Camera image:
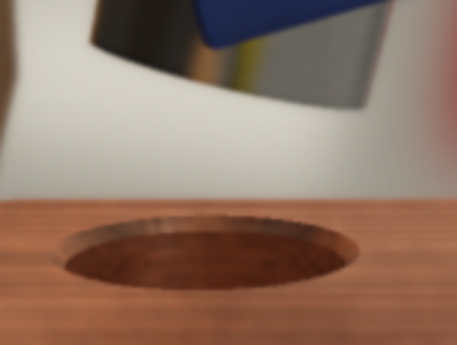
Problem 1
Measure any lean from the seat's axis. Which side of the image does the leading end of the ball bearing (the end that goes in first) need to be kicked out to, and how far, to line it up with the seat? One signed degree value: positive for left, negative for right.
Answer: -13°

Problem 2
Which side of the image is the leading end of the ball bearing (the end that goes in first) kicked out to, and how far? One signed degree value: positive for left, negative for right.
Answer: 13°

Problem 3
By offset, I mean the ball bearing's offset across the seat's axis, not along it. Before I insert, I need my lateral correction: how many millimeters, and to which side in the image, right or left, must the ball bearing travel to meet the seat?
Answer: 2.0 mm, left

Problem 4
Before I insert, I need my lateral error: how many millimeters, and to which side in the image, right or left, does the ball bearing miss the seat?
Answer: 2.0 mm, right

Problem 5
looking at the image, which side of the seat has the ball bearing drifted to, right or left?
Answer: right
